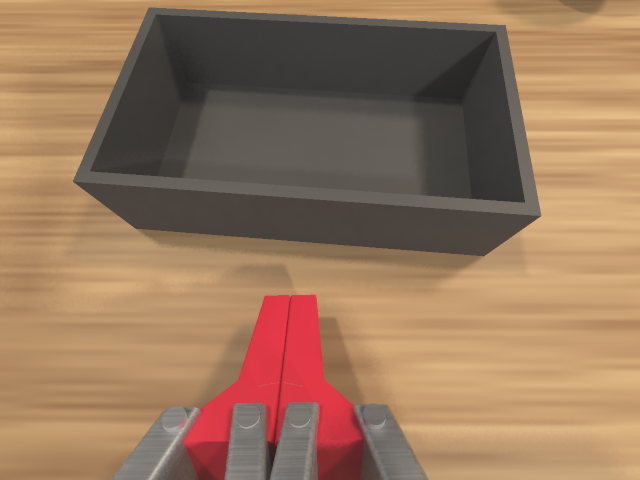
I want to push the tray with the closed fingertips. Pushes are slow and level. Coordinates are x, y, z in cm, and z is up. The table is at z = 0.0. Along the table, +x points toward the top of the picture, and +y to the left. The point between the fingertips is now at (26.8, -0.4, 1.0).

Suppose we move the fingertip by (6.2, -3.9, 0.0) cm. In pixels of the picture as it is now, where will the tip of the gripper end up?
(393, 163)

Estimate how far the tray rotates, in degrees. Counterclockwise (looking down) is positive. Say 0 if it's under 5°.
27

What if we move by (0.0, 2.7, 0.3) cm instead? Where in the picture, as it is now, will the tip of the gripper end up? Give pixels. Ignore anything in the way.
(207, 318)

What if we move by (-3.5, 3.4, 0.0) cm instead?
(171, 441)
